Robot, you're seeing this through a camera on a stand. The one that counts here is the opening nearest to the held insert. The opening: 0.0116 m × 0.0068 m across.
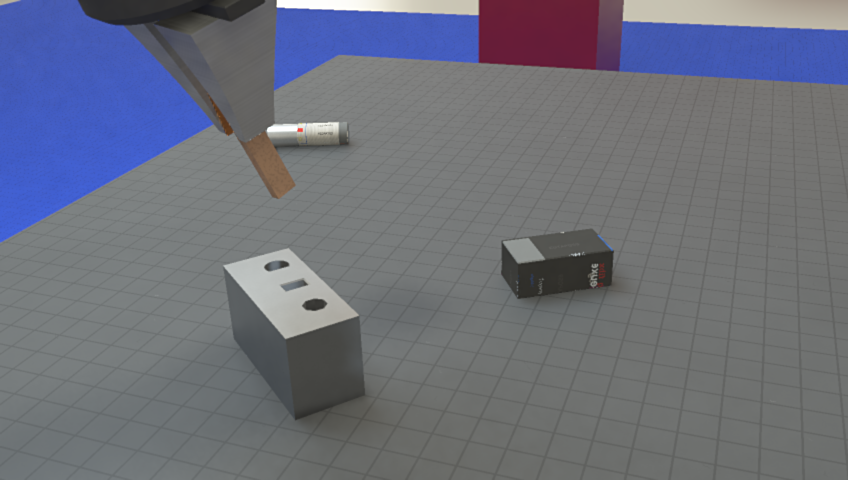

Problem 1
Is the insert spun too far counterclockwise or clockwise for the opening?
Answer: Counterclockwise
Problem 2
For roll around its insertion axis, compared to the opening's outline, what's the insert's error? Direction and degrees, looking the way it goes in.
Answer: Counterclockwise 11.2°
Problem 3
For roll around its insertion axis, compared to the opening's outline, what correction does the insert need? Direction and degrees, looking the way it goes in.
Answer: Clockwise 11.2°
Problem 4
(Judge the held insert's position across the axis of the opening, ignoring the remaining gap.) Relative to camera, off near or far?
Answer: Far
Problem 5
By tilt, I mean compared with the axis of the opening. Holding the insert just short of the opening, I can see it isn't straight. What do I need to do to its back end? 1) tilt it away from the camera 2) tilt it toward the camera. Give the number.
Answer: 1
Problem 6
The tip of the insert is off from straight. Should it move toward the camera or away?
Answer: toward
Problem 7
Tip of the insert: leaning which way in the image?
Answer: Right
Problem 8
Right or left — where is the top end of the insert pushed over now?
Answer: It is pushed over to the left.
